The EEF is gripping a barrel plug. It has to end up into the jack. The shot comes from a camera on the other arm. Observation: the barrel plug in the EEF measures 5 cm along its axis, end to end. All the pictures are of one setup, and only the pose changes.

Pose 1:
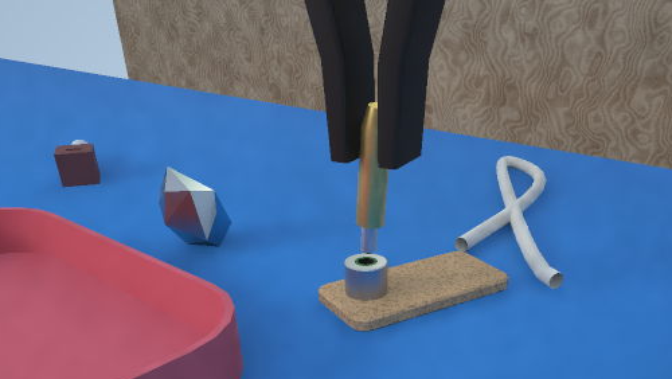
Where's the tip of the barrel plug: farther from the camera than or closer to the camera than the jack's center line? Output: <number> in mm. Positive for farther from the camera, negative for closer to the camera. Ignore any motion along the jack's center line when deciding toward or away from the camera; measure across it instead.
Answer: -1.9

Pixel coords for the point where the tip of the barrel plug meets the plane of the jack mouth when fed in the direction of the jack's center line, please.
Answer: (368,263)

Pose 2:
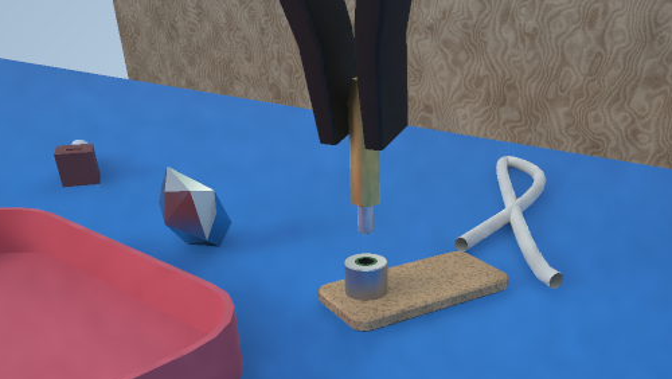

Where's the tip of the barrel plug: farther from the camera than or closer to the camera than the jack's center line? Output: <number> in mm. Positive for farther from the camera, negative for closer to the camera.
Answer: -0.1

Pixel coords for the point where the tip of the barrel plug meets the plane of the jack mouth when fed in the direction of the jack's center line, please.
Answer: (366,261)

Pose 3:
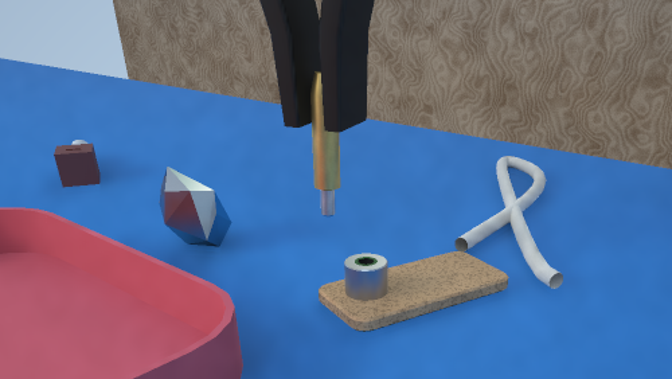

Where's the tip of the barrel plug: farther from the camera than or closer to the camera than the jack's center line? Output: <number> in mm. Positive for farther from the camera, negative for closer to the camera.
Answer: +23.1

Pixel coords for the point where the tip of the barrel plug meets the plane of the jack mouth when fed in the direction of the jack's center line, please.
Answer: (329,239)

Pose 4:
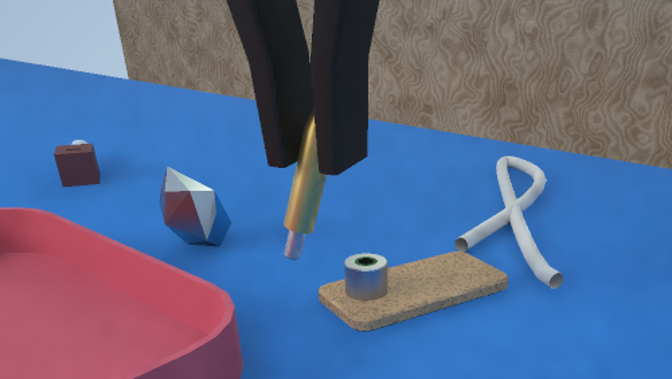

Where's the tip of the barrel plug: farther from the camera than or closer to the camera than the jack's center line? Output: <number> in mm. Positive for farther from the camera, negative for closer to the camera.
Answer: -11.3

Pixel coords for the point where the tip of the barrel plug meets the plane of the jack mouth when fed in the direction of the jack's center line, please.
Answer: (293,276)

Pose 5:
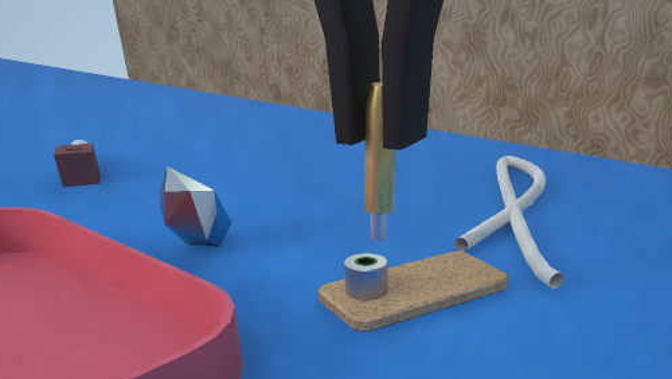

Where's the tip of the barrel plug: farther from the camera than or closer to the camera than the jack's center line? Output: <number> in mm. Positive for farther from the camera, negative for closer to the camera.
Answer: -4.9

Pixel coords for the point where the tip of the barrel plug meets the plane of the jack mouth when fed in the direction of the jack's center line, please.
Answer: (378,266)

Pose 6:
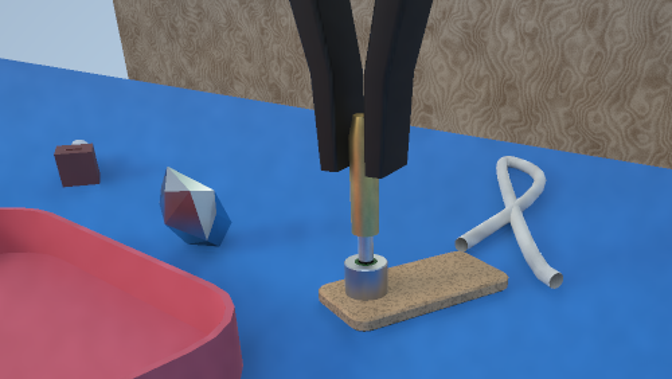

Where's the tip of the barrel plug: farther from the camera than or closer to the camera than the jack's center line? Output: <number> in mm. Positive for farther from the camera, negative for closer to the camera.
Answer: 0.0

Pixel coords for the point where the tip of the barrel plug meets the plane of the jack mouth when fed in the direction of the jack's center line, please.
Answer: (366,261)

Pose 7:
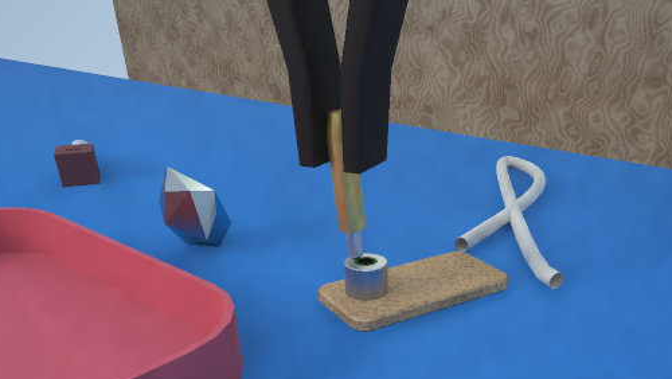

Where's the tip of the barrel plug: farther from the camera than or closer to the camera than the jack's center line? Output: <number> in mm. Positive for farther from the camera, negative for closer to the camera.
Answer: +1.8

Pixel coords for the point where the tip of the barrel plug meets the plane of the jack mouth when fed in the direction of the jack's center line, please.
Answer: (356,259)

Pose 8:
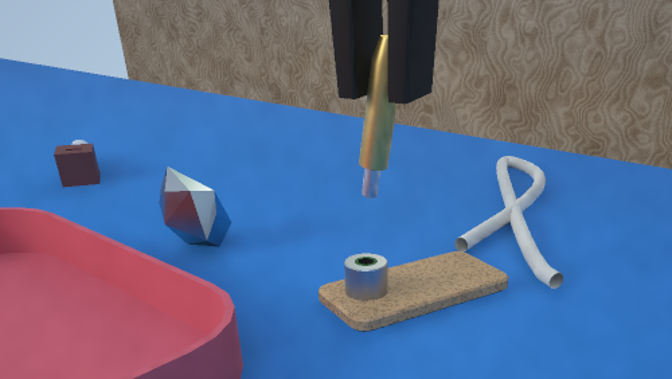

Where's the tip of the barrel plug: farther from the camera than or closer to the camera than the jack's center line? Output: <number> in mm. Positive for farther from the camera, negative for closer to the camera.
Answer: +2.3

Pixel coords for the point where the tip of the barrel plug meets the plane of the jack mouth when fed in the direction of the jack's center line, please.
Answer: (370,258)
